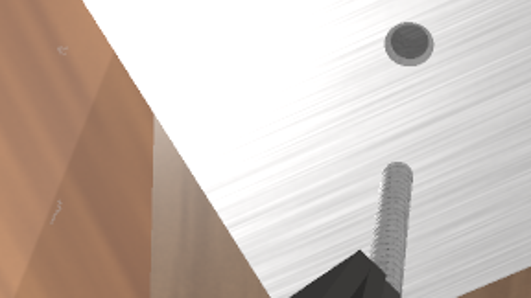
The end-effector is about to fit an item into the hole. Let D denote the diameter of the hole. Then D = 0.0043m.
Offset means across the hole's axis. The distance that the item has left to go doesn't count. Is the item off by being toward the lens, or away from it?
Away from the lens, 1 mm.
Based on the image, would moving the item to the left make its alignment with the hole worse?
No
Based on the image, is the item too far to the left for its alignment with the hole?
No
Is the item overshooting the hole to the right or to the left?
right
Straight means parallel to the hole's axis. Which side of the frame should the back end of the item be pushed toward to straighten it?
Left
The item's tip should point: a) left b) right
b
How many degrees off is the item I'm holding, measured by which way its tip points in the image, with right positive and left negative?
-3°
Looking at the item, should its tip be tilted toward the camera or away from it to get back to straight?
toward
